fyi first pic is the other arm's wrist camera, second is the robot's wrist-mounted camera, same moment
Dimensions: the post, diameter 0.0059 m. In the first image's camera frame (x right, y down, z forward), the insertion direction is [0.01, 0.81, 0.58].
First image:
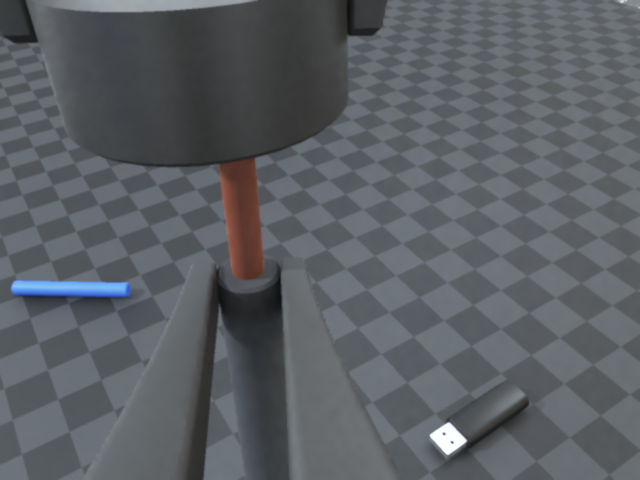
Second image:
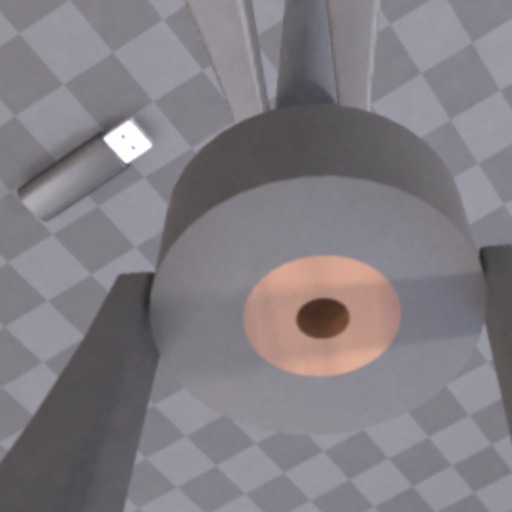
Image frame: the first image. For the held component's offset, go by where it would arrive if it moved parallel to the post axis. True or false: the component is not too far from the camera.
True
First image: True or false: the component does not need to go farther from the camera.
False
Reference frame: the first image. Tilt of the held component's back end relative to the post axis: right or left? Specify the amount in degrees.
Left, 1.5°
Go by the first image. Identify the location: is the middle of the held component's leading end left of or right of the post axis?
Left
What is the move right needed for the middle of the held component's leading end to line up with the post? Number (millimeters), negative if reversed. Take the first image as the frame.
+2.9
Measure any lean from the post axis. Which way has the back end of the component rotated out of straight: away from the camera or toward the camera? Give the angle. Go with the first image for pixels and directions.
Away from the camera, 1.8°
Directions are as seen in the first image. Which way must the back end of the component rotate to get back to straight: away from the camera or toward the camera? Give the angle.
Toward the camera, 1.8°
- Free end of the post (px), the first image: [236, 158]
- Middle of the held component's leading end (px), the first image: [210, 106]
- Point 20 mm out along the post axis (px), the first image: [223, 30]
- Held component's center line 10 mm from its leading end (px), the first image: [199, 33]
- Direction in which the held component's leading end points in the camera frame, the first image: [0.04, 0.83, 0.56]
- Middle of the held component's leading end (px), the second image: [318, 233]
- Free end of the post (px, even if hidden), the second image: [305, 220]
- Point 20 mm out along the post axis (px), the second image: [303, 305]
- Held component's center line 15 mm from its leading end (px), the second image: [322, 305]
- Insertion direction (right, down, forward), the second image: [-0.11, -0.54, 0.83]
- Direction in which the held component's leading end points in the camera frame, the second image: [-0.14, -0.56, 0.81]
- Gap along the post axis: 10.9 mm
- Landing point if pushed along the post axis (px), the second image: [318, 191]
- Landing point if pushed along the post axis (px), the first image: [219, 173]
